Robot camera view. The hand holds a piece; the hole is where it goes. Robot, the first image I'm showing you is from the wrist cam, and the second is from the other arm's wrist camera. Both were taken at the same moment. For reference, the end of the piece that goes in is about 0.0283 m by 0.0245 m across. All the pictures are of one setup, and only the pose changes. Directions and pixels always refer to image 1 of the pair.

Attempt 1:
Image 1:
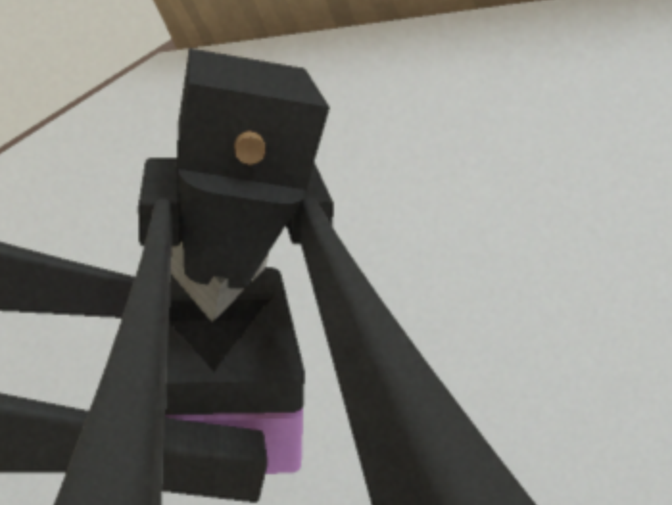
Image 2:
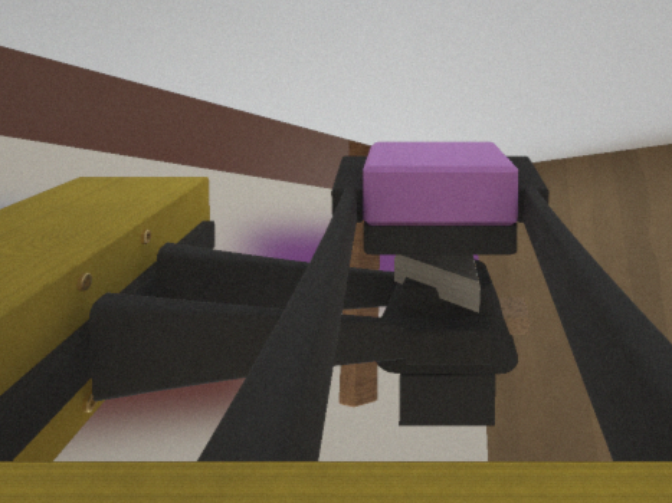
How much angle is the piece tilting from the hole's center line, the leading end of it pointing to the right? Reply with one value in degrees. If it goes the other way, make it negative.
-11
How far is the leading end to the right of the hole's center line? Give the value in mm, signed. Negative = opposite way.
-0.3
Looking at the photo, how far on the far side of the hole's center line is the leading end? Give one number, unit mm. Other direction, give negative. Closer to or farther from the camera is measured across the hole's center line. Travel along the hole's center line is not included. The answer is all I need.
+3.3

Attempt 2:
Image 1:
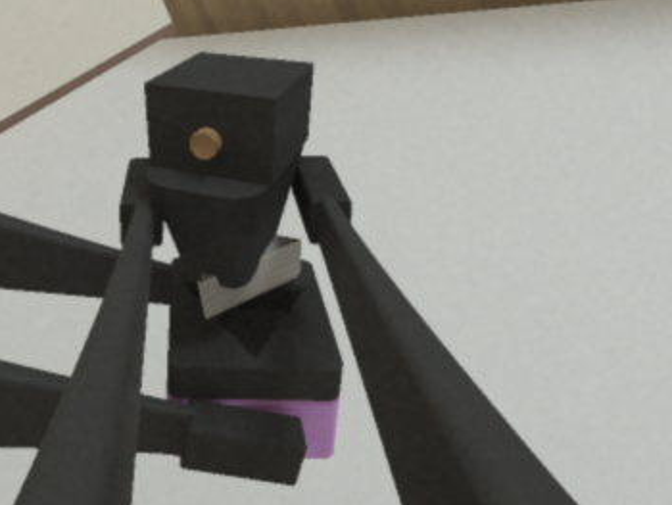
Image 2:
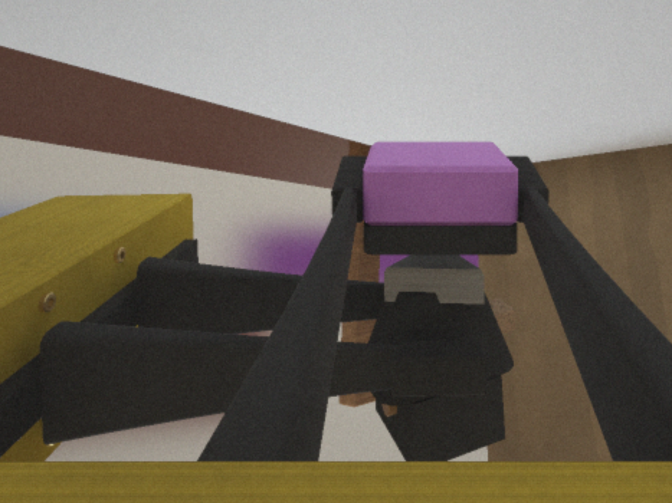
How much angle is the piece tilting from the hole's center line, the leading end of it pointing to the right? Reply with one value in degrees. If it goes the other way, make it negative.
+3
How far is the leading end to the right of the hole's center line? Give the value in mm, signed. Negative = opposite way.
-4.1
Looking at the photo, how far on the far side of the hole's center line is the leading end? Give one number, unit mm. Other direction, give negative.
-1.3

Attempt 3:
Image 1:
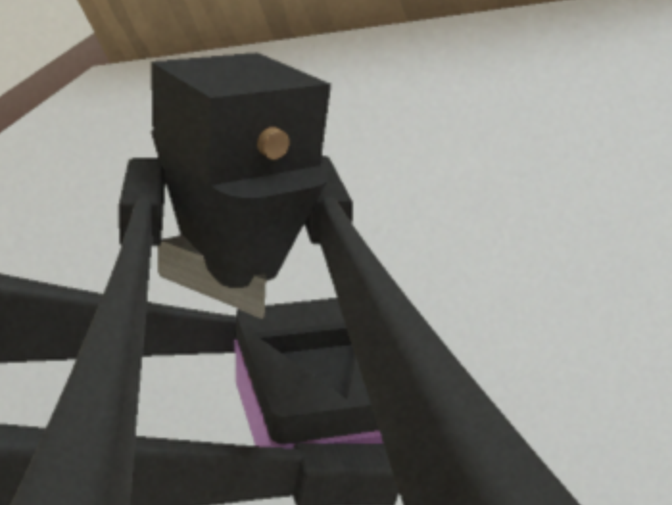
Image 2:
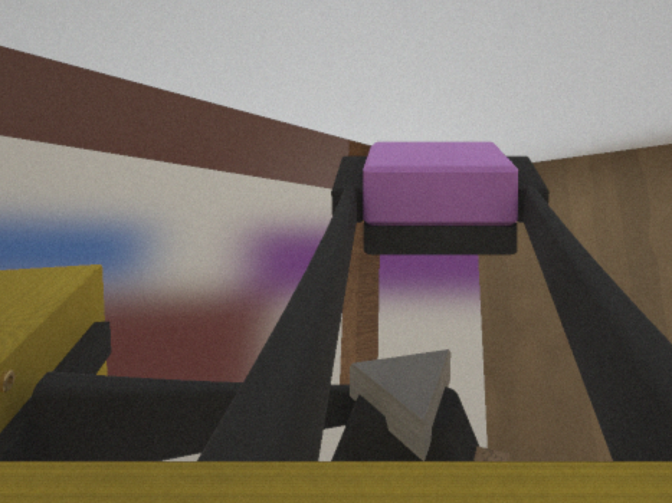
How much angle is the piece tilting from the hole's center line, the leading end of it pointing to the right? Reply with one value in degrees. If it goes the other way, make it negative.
-2
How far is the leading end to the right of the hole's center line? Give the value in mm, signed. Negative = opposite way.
-23.4
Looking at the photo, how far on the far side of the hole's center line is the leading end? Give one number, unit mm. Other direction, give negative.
-16.3
